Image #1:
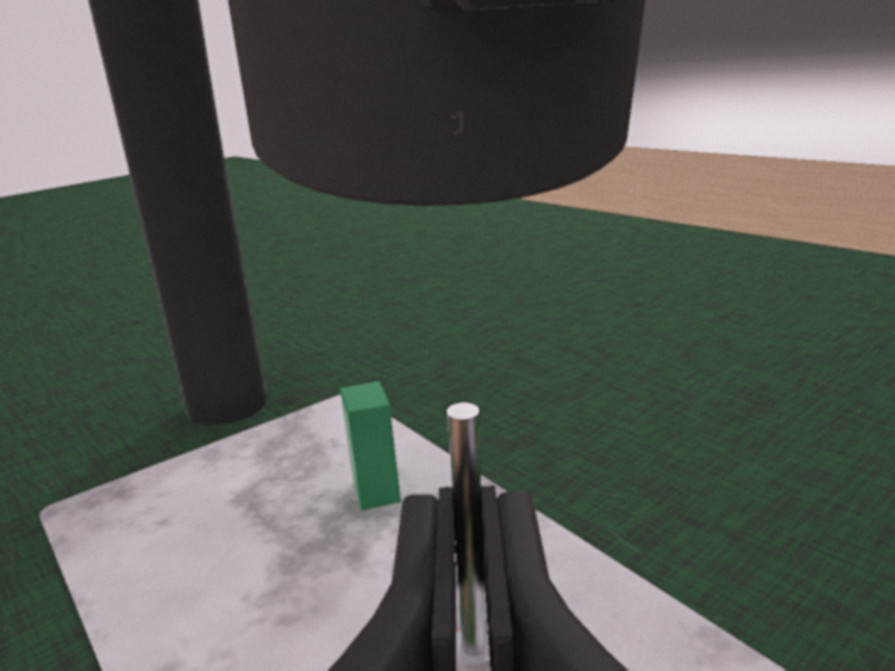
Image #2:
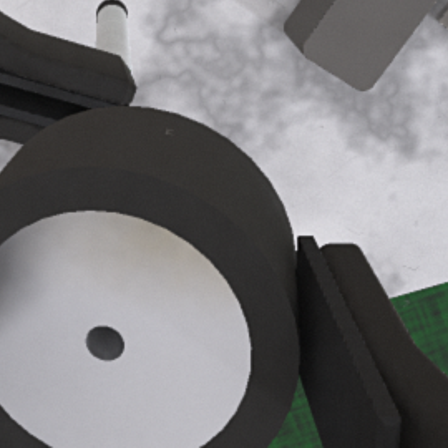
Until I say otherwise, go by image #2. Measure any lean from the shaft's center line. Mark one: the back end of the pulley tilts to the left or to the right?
left

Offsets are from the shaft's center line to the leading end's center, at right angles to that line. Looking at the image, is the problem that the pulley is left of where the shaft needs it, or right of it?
It's right of it.

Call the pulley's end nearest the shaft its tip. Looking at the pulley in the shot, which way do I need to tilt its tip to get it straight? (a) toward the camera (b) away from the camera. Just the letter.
a
